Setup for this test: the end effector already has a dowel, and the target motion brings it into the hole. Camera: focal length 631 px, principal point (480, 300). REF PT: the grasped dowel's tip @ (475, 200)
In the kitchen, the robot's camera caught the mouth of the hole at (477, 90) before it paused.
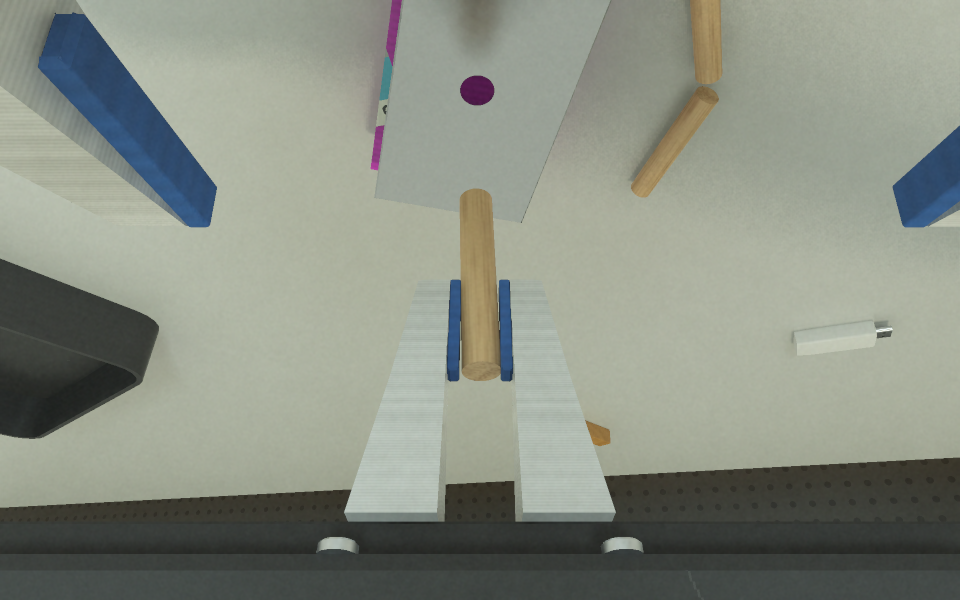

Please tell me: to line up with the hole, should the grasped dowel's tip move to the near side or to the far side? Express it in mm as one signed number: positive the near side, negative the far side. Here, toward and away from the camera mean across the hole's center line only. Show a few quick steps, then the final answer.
Tip at (475, 200), hole at (477, 90)
Gap along the axis ≈ 31.5 mm
Pushed straight in, it lands at (476, 109)
Its miss has a component of 18.7 px to the far side
Scale that way ≈ 3.67 px/mm
Offset = 18.7 / 3.67 = 5.1 mm
Answer: +5.1
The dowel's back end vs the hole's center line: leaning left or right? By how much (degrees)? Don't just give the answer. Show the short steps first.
Tip at (475, 200)
30 mm back along its center line: (479, 319)
If it were straight, that would be at (475, 316)
The difference has a component of 4.8 px right
At about 5.57 px/mm, that's 4.8 / 5.57 = 0.9 mm
Its back end leans asin(0.9 / 30) = 2° that way, so its tip points left
Answer: right, 2°
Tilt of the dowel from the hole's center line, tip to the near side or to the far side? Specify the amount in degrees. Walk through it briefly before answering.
Tip at (475, 200)
30 mm back along its center line: (479, 319)
If it were straight, that would be at (475, 316)
The difference has a component of 3.0 px to the far side
At about 3.31 px/mm, that's 3.0 / 3.31 = 0.9 mm
Its back end leans asin(0.9 / 30) = 2° that way, so its tip points to the near side
Answer: near side, 2°
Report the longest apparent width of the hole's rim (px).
34 px
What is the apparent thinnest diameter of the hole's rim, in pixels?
30 px
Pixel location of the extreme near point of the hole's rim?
(477, 75)
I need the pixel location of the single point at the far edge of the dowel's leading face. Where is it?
(475, 211)
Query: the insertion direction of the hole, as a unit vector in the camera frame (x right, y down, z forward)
[0.00, -0.79, 0.62]
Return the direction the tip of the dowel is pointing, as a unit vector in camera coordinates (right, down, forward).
[-0.03, -0.81, 0.59]
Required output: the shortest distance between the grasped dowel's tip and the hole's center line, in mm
5.1 mm
